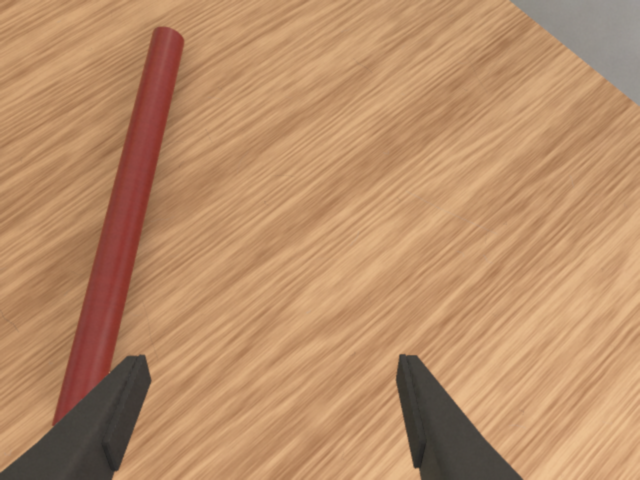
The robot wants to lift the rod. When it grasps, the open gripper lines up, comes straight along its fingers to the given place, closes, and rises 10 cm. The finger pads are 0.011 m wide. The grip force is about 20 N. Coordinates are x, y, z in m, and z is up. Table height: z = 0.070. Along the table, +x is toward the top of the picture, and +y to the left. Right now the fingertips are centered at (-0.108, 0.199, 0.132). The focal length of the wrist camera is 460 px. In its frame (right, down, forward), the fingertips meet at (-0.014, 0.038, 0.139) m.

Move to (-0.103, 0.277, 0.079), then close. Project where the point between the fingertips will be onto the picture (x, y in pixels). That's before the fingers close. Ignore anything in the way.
(94, 362)

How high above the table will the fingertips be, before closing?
0.009 m

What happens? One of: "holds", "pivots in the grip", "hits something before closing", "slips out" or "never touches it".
holds

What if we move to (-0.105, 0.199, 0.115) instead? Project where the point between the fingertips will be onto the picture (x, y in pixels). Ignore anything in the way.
(277, 360)

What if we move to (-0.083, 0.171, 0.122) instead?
(361, 293)
